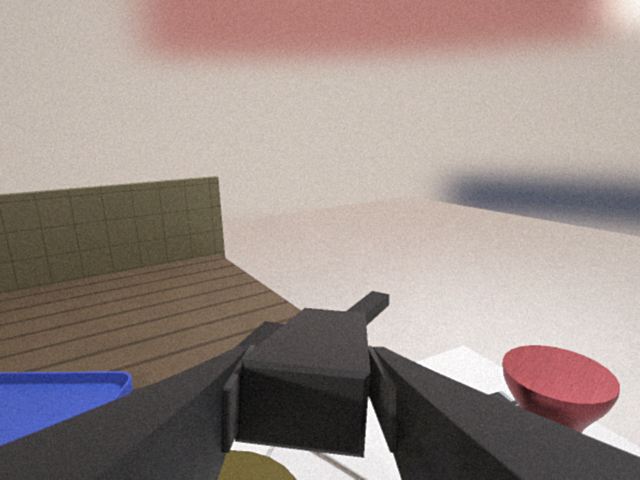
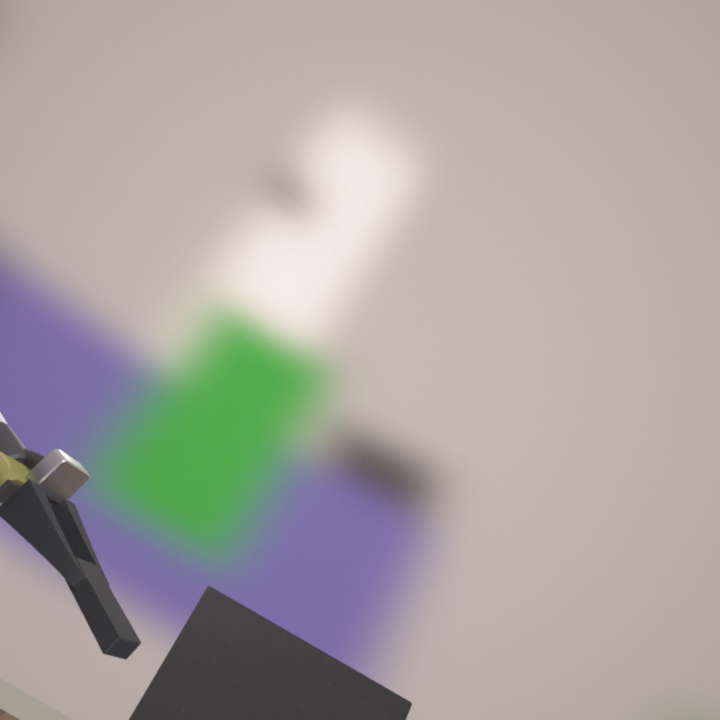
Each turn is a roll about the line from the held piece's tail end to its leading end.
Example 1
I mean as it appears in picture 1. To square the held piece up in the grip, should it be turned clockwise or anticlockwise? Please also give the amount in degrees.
Anticlockwise, 4°
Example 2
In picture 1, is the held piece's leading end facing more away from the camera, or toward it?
Away
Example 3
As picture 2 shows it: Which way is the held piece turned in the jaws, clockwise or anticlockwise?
Anticlockwise
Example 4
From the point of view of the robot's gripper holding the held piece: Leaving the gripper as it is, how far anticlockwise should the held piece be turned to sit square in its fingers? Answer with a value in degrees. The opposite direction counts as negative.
4
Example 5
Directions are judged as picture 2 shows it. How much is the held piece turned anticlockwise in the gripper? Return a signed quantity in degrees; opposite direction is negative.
4
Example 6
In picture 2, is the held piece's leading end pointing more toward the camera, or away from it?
Toward
